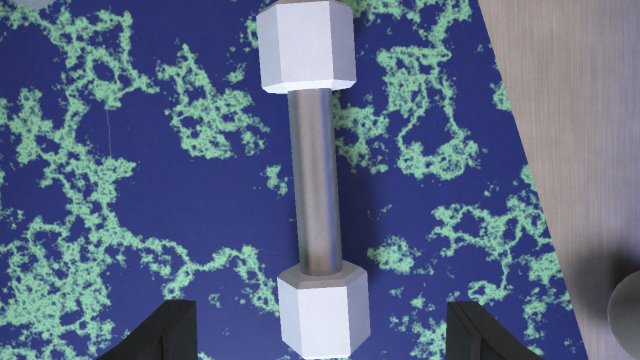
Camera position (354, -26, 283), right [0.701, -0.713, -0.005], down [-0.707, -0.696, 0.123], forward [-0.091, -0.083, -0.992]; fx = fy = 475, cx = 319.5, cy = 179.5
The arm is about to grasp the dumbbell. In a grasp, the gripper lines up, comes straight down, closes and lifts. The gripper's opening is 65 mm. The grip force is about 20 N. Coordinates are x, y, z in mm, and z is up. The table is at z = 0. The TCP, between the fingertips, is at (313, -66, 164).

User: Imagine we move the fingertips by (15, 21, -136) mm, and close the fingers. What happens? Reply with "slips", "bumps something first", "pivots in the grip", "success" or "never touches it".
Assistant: slips

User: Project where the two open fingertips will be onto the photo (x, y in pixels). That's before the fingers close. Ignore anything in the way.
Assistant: (254, 181) and (374, 182)

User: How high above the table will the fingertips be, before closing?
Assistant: 28 mm

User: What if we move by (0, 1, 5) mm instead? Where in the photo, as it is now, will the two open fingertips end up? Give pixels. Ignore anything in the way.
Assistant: (189, 349) and (447, 350)

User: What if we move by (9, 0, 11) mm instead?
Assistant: (212, 336) and (484, 338)

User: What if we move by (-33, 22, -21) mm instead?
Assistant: (91, 334) and (302, 336)
